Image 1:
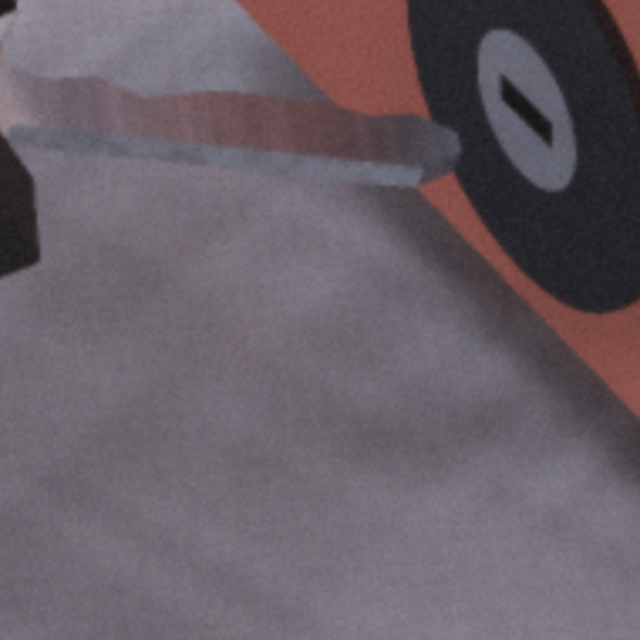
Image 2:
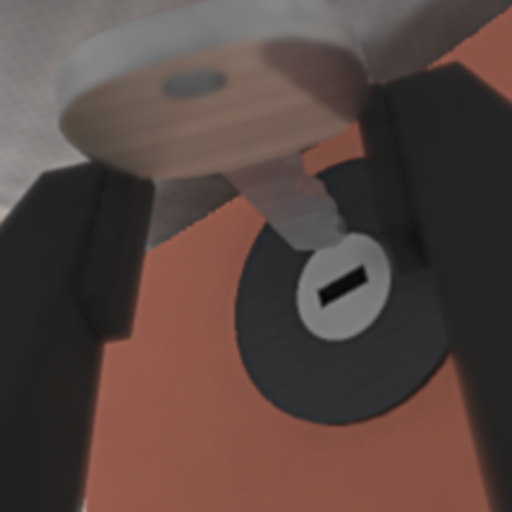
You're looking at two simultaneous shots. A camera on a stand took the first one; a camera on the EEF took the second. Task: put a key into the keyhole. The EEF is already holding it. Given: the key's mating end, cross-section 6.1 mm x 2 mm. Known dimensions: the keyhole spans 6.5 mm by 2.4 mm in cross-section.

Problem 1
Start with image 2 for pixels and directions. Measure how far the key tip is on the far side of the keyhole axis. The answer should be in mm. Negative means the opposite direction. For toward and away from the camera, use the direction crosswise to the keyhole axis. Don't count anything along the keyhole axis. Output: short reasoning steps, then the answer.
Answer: Image 2: tip at (326, 239), keyhole at (342, 286)
Image 1: tip at (455, 151), keyhole at (526, 110)
Let g be the gap along the axis, d the offset away from image 2's camera, and s the offset downward in image 2
s ≈ -4.0 mm
In image 2 it looks 3.5 mm out along the axis: 0.64 g + 0.77 d + 0.02 s = 3.5
In image 1 it looks 5.8 mm out along the axis: 0.9 g + 0.03 d - 0.44 s = 5.8
Solving: g = 4.5 mm, d = 0.9 mm
Answer: 0.9

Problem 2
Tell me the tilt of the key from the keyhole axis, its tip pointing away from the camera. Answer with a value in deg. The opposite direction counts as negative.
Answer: 28

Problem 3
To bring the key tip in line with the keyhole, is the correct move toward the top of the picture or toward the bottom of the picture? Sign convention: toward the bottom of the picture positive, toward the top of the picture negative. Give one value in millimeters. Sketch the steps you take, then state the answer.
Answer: Tip at (326, 239), keyhole at (342, 286)
Gap along the axis ≈ 4.4 mm
Pushed straight in, it lands at (351, 250)
Its miss has a component of 36.8 px toward the top of the picture
Scale that way ≈ 9.13 px/mm
Offset = 36.8 / 9.13 = 4.0 mm
Answer: 4.0

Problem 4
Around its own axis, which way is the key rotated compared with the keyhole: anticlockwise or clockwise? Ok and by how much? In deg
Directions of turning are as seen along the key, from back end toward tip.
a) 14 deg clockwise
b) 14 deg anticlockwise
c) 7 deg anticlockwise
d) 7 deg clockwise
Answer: d
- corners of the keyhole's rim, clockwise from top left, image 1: (500, 71), (553, 123), (552, 149), (499, 97)
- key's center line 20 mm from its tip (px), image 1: (180, 121)
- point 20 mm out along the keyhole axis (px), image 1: (283, 214)
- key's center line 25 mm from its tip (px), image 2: (274, 172)
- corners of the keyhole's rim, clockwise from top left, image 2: (316, 290), (363, 263), (369, 281), (321, 308)
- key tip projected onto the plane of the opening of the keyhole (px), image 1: (506, 129)

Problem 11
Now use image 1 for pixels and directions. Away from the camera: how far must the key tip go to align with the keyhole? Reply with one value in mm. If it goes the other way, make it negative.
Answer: -4.1

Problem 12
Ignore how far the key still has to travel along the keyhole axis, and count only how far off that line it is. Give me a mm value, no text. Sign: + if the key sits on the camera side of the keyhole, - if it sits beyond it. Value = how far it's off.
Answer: -4.1

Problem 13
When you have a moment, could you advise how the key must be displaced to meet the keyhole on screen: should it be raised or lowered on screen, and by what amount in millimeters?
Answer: Raised, 0.7 mm

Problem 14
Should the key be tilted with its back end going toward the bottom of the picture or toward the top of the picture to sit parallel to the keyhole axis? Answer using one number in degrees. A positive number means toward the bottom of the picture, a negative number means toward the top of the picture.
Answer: 28

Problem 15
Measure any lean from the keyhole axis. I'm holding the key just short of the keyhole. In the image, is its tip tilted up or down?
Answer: Down
